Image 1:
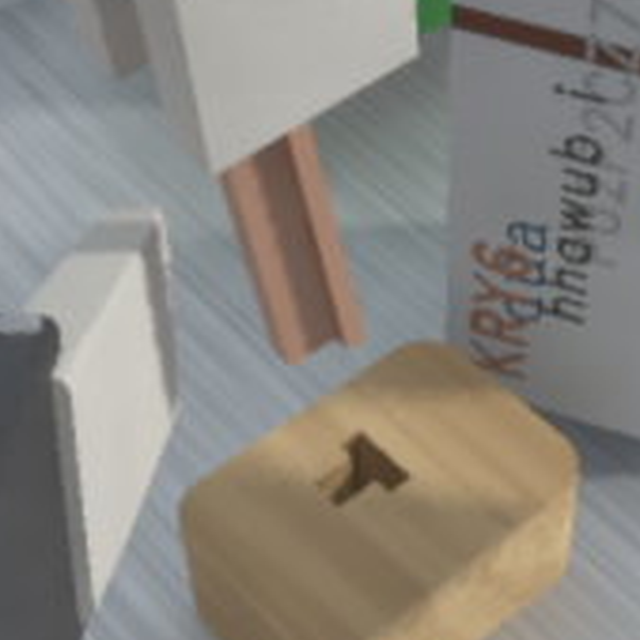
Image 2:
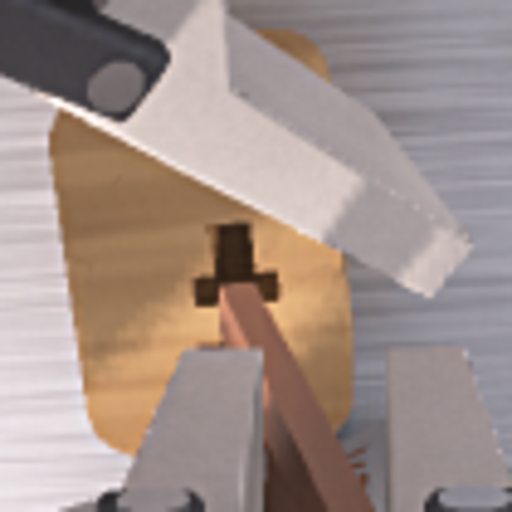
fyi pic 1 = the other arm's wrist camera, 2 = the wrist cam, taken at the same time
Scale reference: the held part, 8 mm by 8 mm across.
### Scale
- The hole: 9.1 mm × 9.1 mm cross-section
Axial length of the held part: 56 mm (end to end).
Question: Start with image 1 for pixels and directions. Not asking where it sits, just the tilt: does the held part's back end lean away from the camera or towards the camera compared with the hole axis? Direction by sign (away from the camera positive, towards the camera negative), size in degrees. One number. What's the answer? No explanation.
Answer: 8
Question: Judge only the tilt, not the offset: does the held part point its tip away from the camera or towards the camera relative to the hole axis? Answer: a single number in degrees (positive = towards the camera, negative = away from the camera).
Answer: 8
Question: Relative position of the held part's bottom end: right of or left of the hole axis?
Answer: left
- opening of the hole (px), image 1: (355, 474)
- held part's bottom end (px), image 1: (313, 342)
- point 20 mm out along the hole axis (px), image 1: (350, 361)
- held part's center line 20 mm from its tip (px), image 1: (269, 190)
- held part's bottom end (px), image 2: (237, 322)
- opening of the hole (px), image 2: (233, 264)
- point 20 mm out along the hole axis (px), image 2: (223, 339)
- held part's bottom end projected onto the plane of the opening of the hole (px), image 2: (248, 234)
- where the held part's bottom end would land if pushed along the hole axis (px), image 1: (323, 479)
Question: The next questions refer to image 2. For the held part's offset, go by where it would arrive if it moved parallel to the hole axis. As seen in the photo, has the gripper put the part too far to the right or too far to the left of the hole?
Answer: It has put it too far to the right.
